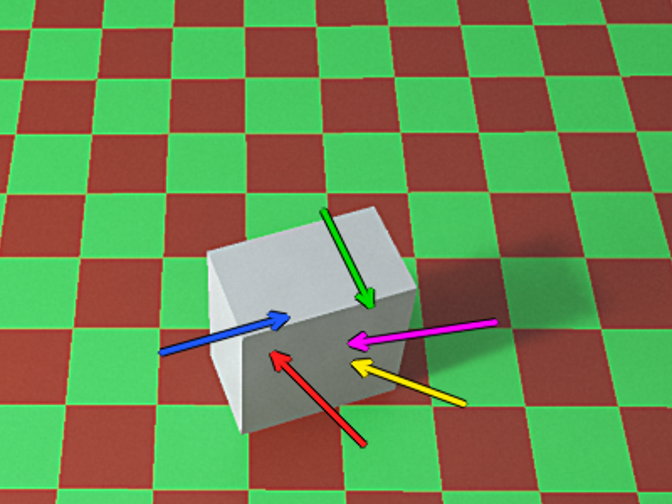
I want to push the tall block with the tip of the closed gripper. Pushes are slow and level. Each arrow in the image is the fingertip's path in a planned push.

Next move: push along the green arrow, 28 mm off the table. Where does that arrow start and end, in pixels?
From (323, 211) to (370, 305)

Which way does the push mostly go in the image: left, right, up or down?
down

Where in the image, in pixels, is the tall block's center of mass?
(305, 324)

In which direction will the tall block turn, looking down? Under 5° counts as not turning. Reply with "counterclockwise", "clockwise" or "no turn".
clockwise
